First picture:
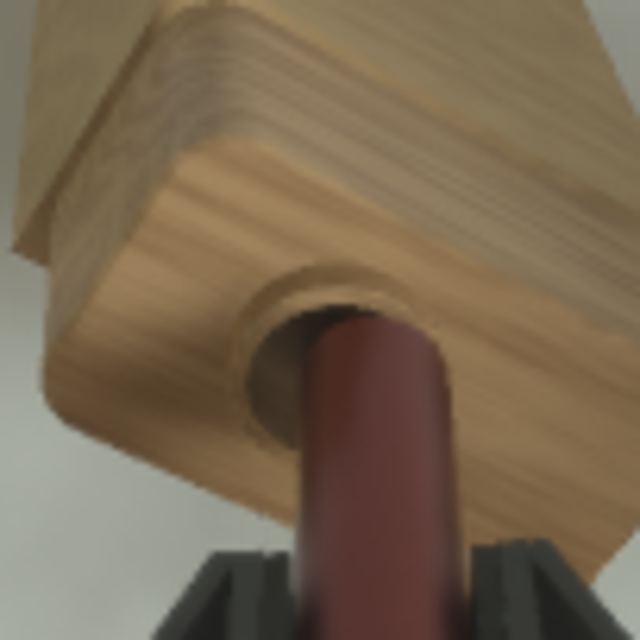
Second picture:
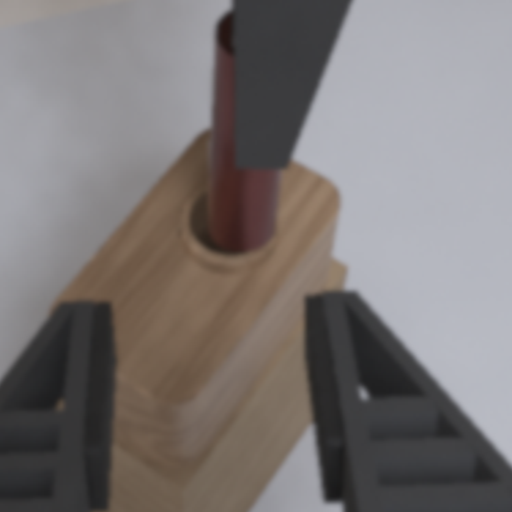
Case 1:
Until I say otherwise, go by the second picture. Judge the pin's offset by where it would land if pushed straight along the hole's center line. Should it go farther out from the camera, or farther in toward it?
Farther out from the camera, 3.1 mm.
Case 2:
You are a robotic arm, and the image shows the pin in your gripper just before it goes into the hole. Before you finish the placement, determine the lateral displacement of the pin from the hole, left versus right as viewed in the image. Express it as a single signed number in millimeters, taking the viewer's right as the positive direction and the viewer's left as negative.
+2.3 mm
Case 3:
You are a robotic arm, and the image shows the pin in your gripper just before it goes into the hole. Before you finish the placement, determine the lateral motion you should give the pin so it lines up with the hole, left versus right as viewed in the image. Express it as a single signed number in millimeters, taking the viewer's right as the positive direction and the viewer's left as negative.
-2.3 mm
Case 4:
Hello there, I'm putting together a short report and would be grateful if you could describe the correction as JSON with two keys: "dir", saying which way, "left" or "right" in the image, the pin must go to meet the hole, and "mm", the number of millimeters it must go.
{"dir": "left", "mm": 2.3}
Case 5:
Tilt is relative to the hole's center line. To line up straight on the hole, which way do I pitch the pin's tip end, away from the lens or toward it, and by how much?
Away from the lens, 4°
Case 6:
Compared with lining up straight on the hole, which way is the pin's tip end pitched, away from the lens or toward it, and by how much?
Toward the lens, 4°
